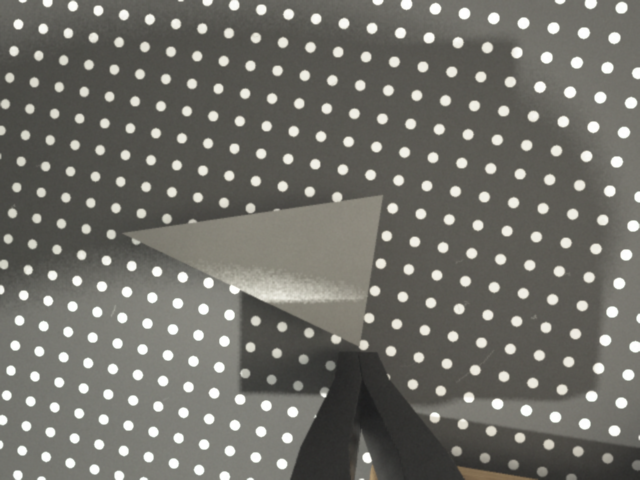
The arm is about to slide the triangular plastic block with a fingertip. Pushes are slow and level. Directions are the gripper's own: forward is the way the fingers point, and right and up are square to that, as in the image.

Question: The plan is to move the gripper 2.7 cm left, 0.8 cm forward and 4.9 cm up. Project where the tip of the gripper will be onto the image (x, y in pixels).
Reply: (296, 264)

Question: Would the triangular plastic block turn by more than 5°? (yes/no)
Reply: yes

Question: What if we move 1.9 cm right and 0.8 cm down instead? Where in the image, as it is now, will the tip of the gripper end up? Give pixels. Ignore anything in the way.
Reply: (400, 391)

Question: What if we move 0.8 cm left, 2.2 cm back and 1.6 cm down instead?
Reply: (341, 450)

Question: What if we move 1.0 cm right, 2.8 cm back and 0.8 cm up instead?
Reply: (394, 410)
